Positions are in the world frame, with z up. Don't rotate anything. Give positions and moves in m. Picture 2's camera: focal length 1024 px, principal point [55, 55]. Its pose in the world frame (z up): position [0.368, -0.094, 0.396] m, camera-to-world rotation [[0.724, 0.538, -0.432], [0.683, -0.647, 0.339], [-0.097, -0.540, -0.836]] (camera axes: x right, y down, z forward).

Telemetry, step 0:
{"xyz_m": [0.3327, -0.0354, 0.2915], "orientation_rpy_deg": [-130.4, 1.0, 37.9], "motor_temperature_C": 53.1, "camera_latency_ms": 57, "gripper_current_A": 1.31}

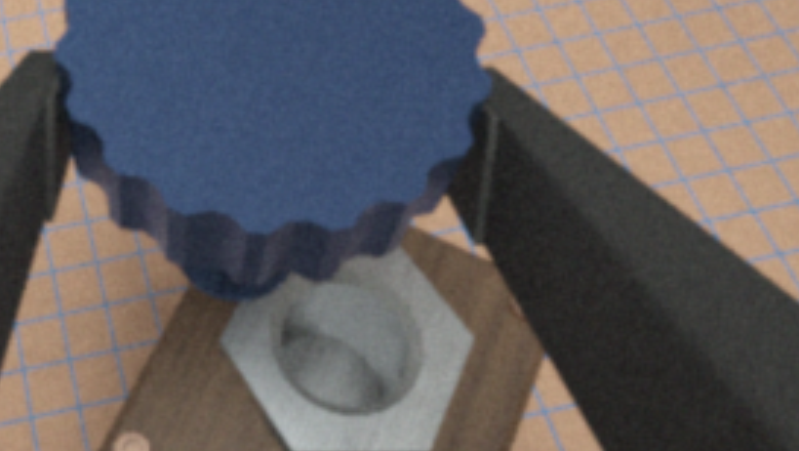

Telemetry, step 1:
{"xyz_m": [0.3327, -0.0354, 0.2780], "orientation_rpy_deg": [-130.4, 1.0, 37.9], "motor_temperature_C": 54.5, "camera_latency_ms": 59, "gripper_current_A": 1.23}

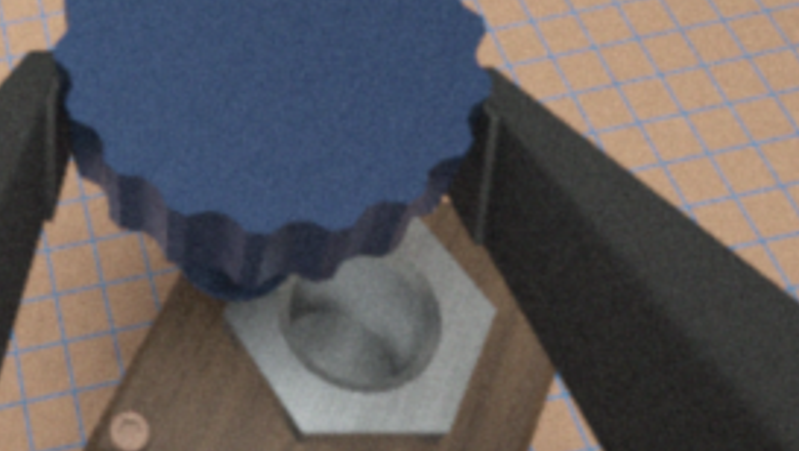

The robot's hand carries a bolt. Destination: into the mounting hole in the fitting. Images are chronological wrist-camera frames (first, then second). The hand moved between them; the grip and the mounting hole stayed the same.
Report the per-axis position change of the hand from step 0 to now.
[0.0000, 0.0000, -0.0135]
